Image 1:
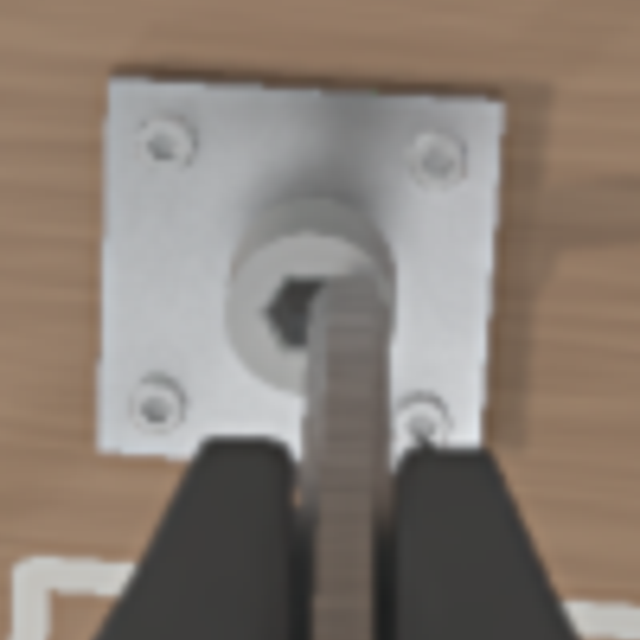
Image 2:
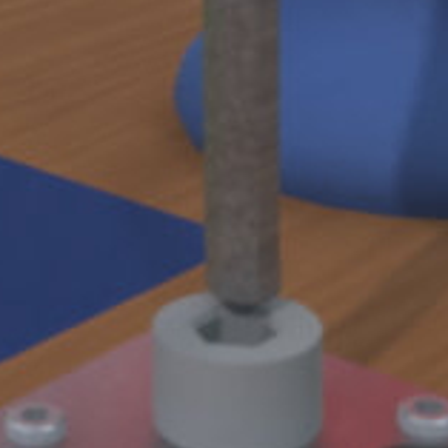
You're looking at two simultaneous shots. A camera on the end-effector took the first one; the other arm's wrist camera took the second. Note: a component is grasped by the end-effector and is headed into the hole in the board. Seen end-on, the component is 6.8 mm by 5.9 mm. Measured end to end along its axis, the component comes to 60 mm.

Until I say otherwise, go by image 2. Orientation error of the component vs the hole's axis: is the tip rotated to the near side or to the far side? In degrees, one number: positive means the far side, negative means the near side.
0.0

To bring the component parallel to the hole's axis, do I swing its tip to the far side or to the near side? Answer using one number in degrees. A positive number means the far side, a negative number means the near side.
0.0

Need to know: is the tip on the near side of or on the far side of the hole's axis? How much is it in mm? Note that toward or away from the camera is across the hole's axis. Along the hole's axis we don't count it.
Far side, 3.8 mm
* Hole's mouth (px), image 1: [310, 316]
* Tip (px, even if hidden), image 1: [349, 305]
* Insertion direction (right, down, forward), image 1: [0.08, -0.23, 0.97]
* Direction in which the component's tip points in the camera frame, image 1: [0.08, -0.23, 0.97]
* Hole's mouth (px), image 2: [236, 326]
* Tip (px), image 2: [242, 294]
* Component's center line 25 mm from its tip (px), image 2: [241, 35]
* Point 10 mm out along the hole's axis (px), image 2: [236, 223]
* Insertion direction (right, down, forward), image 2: [0.04, 0.97, 0.25]
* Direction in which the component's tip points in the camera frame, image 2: [0.04, 0.97, 0.25]
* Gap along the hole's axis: 1.4 mm
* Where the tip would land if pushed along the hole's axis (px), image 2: [242, 308]
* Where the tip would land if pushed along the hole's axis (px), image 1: [349, 298]
